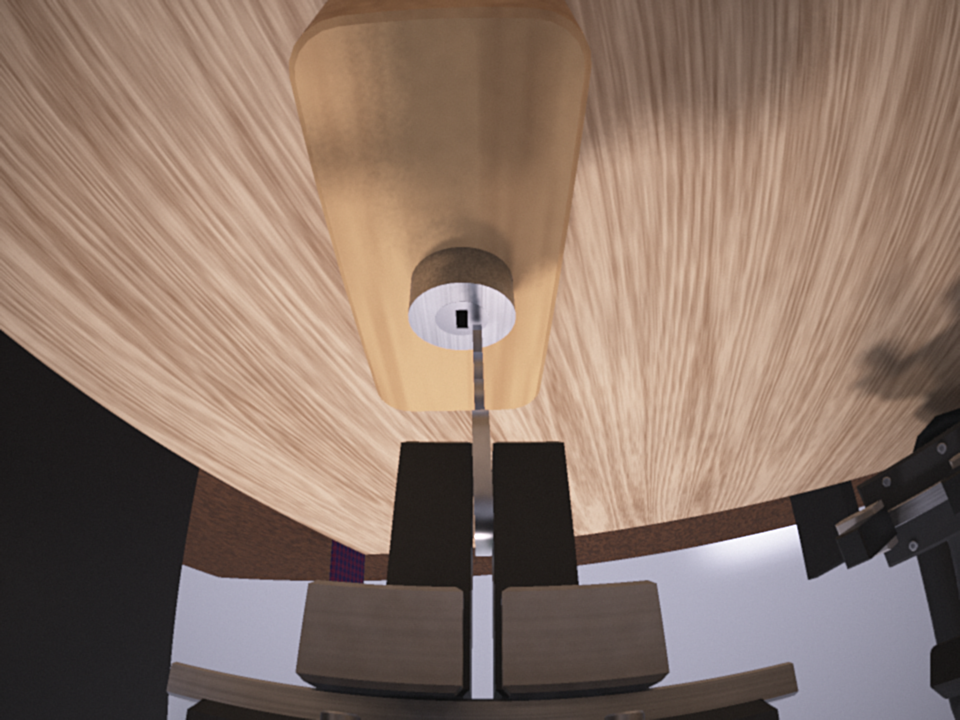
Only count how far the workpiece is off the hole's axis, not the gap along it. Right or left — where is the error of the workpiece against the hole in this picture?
Right

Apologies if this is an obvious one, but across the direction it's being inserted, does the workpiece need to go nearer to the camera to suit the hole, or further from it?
nearer
